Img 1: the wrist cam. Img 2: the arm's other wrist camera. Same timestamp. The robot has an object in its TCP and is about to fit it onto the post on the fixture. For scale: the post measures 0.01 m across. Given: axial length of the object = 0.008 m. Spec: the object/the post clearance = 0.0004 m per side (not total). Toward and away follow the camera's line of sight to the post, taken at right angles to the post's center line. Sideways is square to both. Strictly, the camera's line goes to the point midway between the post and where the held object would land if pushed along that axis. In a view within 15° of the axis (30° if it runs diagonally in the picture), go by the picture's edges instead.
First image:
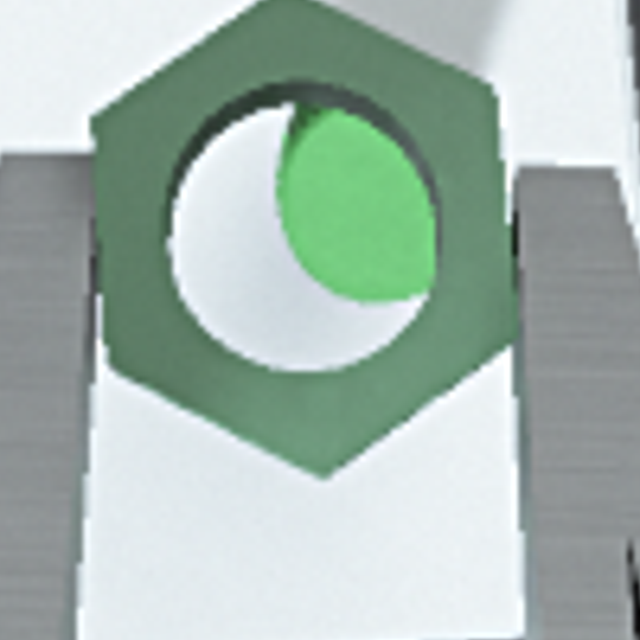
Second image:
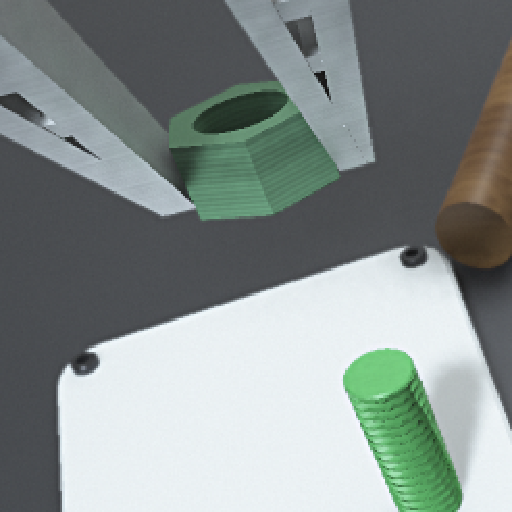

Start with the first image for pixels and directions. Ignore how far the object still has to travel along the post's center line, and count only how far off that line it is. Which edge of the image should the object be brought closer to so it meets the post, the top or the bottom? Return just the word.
bottom
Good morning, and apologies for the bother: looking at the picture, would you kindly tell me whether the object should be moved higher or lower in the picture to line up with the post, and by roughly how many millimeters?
Lower, by 0.9 mm
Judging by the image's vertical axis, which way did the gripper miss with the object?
Up
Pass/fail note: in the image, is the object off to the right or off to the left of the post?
Off to the left
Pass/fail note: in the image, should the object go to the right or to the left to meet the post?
To the right
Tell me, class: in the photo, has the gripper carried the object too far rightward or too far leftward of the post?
It has carried it too far leftward.
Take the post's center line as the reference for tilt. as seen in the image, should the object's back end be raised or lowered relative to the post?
it should be lowered.
